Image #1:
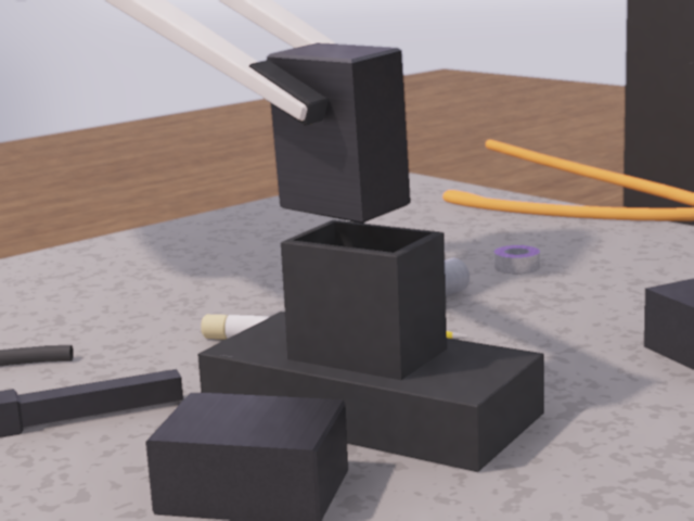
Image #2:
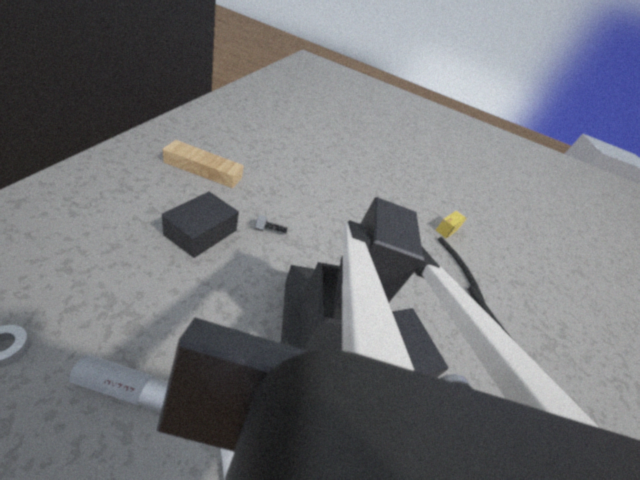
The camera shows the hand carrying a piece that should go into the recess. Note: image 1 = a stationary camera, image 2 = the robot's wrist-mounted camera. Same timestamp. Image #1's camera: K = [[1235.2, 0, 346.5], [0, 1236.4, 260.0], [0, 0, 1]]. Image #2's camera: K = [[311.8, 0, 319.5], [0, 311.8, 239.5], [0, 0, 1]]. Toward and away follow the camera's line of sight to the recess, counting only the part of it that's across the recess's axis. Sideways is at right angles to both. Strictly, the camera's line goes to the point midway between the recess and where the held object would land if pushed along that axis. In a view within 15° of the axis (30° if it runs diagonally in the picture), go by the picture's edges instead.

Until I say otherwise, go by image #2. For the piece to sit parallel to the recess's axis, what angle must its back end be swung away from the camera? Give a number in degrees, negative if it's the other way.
-1.2
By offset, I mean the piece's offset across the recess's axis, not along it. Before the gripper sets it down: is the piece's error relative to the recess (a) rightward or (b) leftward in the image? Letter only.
a
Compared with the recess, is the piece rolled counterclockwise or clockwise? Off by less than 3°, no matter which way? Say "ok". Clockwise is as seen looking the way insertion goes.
Clockwise
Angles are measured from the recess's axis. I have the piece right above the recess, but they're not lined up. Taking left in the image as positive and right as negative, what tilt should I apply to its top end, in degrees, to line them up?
2.3°
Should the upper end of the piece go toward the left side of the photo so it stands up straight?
Yes
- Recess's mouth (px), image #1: (362, 236)
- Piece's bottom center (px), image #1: (344, 207)
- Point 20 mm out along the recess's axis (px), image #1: (359, 173)
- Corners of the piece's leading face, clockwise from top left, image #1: (284, 208), (328, 192), (407, 205), (362, 223)
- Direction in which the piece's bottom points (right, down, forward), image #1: [0.07, 0.95, 0.31]
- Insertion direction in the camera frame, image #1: [0.05, 0.96, 0.28]
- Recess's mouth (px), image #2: (343, 292)
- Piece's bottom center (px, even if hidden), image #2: (355, 288)
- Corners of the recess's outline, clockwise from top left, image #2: (322, 265), (359, 271), (367, 323), (323, 317)
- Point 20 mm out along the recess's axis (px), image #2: (355, 270)
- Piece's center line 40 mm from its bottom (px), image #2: (389, 237)
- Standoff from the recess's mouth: 9.8 mm
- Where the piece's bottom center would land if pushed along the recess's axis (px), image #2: (349, 298)
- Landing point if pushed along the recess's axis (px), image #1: (346, 238)
